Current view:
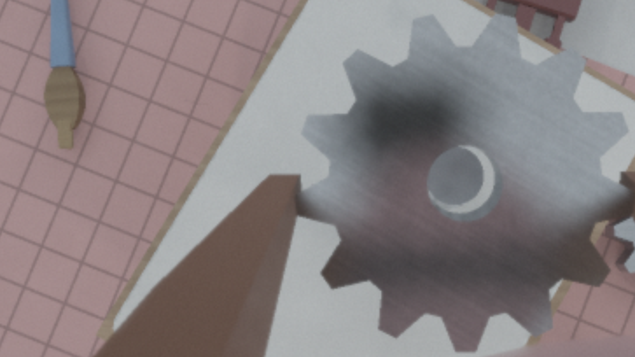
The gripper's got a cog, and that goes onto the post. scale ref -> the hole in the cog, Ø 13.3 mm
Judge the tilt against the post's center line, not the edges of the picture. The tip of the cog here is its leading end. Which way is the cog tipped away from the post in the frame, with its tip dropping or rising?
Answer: rising

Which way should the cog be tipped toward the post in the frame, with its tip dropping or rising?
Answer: dropping

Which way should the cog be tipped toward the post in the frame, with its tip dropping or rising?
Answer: dropping

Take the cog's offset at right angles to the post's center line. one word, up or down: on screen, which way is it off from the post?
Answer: down

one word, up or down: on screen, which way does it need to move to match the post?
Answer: up
